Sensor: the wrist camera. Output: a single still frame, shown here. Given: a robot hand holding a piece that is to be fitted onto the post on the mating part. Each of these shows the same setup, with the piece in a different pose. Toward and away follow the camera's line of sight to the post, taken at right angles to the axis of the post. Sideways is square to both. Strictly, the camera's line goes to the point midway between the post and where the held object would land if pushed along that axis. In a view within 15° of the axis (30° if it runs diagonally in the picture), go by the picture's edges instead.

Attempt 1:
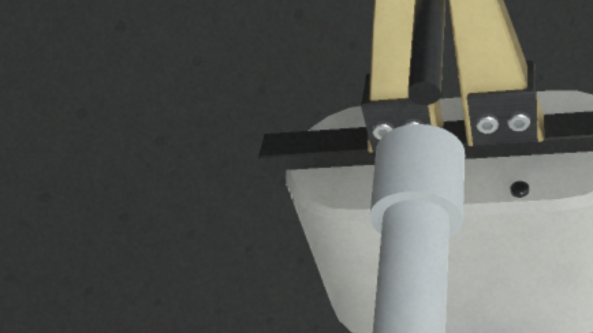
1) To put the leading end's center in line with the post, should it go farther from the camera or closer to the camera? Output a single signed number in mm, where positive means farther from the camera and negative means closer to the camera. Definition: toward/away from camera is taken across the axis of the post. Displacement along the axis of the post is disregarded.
0.0
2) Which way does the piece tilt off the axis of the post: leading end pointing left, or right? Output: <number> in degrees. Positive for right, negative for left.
0
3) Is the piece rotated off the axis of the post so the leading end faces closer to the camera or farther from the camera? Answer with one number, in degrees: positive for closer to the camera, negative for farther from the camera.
0
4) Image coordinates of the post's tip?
(424, 93)
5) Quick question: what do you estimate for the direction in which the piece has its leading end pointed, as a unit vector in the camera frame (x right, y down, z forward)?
[0.07, -0.86, 0.50]

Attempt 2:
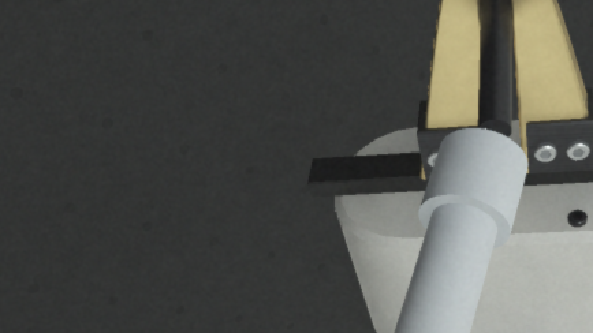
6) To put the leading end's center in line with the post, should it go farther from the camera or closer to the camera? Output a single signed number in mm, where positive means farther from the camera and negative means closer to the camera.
2.4
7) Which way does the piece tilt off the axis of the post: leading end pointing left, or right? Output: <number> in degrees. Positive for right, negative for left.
12
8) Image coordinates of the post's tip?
(494, 131)
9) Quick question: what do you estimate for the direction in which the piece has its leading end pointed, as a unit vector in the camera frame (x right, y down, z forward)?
[0.28, -0.84, 0.47]

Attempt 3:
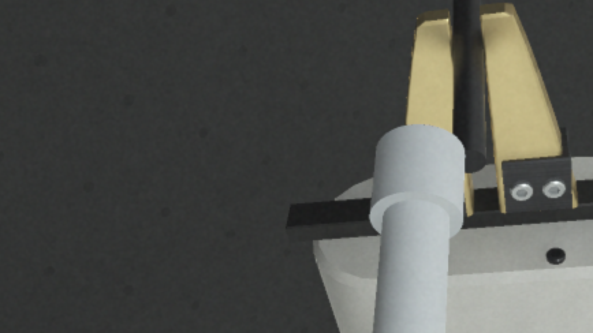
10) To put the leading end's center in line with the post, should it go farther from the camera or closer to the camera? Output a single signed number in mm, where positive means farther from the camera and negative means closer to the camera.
5.0
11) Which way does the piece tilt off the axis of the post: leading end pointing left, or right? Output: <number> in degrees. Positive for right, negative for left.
2
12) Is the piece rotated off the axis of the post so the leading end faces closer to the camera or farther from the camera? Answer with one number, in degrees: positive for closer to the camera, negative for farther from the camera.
4
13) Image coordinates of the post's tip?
(469, 161)
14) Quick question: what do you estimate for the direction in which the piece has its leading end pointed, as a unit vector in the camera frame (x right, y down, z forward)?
[0.07, -0.86, 0.50]

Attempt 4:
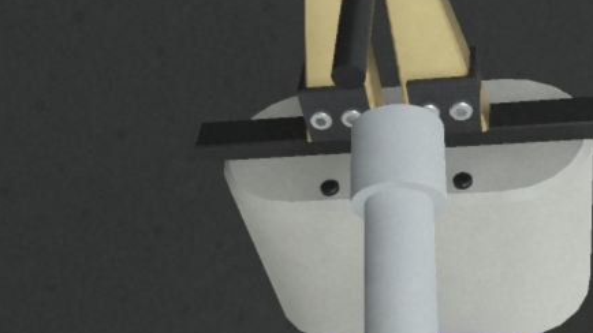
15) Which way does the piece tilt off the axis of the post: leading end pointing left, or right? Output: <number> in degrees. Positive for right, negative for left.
-5
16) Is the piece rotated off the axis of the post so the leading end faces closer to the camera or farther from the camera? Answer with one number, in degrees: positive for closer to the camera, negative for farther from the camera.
8
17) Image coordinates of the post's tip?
(348, 77)
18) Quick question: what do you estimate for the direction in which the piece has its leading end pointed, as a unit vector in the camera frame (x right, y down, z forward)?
[-0.01, -0.93, 0.38]

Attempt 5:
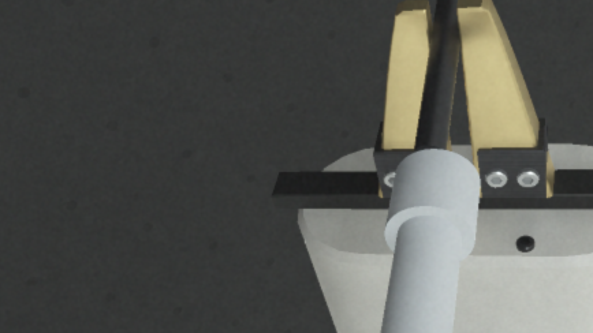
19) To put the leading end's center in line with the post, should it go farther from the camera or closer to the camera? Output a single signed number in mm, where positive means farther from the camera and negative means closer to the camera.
0.9
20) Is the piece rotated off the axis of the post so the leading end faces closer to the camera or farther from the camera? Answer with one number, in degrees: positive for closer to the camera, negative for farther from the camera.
-8
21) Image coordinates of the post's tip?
(429, 156)
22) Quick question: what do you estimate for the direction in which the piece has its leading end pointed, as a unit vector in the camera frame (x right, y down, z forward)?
[0.13, -0.77, 0.62]

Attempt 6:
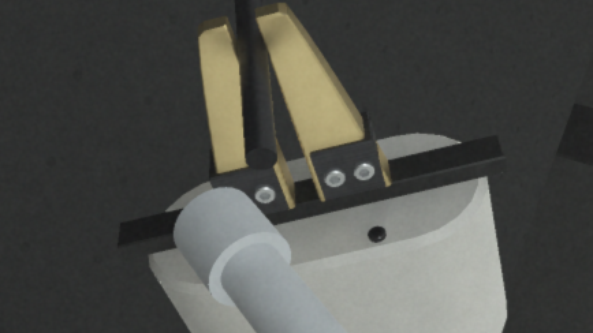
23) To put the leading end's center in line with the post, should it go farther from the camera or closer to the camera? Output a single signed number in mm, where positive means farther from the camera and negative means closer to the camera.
-1.6
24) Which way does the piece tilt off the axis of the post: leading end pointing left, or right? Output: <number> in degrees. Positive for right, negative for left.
-25
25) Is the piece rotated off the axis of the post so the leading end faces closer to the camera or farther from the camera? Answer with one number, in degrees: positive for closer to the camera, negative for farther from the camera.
-12
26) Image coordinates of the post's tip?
(261, 159)
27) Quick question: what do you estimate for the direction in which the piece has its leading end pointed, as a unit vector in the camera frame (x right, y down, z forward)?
[-0.56, -0.60, 0.58]

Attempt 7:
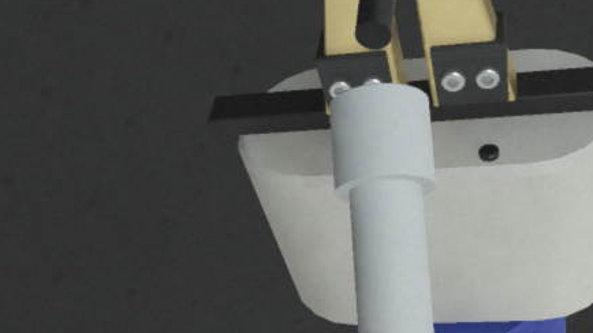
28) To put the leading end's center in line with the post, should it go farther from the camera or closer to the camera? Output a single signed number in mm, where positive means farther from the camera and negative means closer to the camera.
-0.8
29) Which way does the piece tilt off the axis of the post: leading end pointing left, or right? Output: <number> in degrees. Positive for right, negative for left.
-10
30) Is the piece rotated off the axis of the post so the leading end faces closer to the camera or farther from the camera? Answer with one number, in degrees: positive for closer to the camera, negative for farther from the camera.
20
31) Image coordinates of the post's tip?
(373, 35)
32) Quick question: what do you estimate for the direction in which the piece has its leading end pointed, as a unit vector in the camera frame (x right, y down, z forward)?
[-0.07, -0.98, 0.18]

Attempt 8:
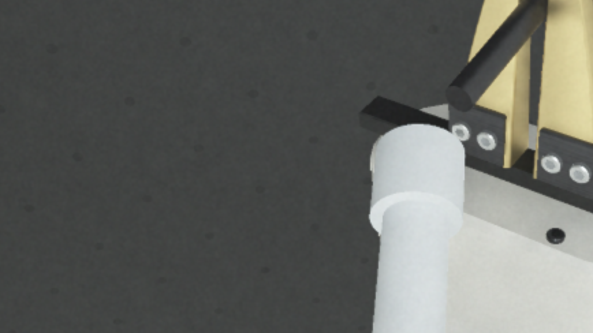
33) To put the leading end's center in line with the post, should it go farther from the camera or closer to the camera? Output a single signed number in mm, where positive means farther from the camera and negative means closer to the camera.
7.1
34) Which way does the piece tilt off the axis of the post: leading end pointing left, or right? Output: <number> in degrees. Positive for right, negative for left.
-27
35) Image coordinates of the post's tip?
(458, 99)
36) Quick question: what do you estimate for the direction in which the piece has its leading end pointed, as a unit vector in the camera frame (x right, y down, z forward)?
[0.07, -0.86, 0.50]
